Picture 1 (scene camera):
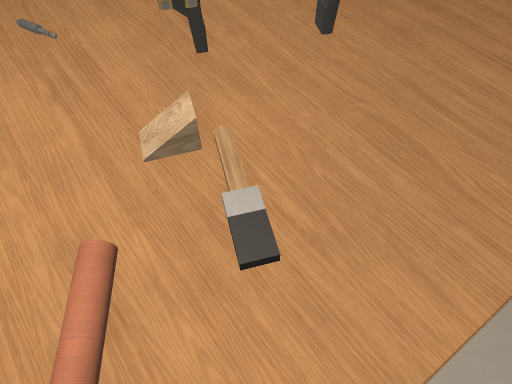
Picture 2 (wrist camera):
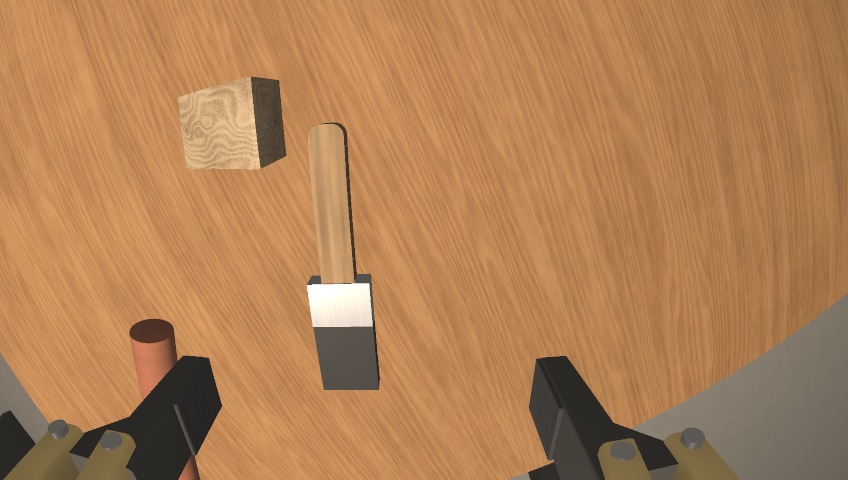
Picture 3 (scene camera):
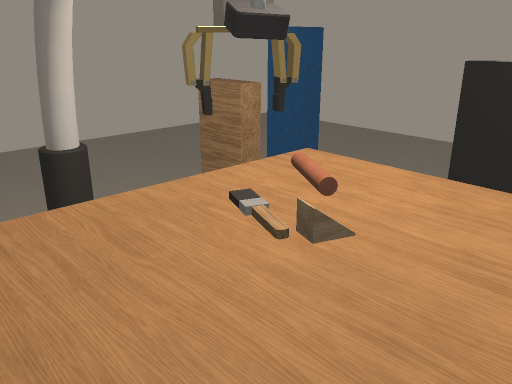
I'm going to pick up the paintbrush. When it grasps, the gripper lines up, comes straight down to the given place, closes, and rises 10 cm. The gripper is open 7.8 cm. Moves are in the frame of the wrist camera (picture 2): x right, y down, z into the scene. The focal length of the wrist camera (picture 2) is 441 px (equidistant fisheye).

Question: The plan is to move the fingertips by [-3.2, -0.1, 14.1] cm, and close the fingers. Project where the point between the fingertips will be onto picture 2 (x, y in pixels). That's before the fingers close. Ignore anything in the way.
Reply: [342, 302]

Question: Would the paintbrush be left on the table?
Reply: No.

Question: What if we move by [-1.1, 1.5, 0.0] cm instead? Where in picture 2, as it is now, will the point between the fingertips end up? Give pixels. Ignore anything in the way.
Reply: [326, 444]

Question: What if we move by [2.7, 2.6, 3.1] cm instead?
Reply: [467, 432]

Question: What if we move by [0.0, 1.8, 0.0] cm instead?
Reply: [371, 457]
